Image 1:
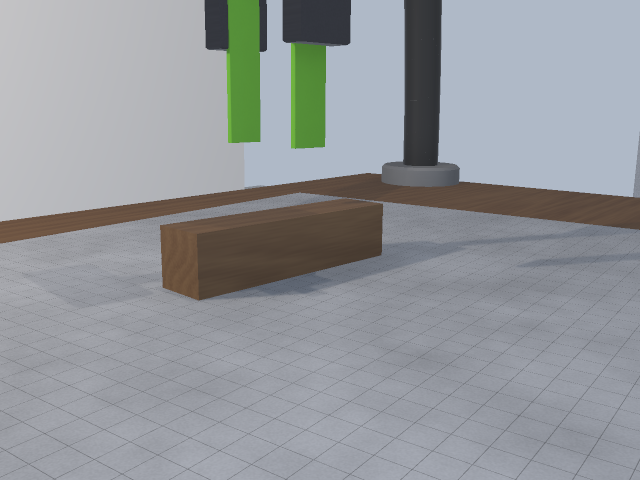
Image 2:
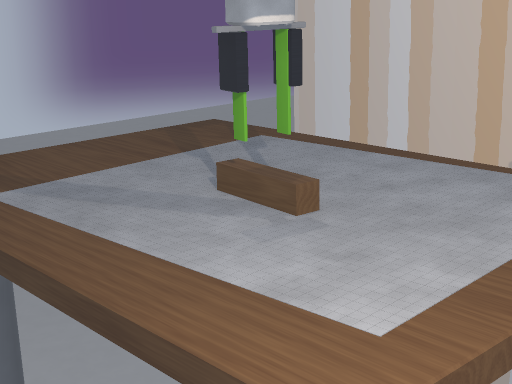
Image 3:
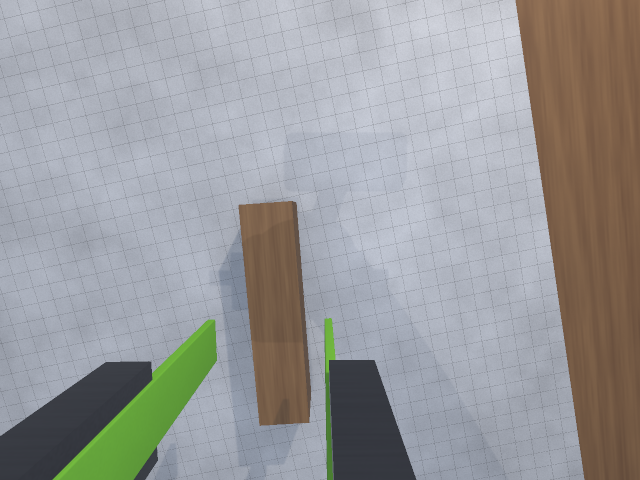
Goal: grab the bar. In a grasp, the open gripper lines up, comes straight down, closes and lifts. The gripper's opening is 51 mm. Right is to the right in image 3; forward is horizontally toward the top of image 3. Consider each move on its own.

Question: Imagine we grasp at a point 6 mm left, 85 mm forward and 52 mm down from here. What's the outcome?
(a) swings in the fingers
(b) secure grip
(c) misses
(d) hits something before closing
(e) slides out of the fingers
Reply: c

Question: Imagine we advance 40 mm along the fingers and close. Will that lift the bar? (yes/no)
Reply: yes

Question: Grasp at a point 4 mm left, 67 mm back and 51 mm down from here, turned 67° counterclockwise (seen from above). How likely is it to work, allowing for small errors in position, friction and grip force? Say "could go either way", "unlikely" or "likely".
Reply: unlikely

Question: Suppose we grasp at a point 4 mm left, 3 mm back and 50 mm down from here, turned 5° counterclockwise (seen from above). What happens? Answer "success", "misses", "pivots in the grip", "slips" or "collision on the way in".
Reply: success

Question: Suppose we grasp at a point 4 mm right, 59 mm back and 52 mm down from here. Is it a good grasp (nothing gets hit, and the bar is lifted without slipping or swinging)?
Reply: Yes.

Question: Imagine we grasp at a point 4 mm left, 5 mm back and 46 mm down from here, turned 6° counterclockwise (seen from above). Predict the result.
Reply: It's held firmly, and lifts cleanly.

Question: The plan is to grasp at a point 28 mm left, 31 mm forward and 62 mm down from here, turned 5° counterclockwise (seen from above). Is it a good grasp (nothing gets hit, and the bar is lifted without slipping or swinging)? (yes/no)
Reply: no

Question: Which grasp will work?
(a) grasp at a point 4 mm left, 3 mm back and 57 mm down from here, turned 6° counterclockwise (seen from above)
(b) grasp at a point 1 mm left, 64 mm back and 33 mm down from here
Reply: (a)
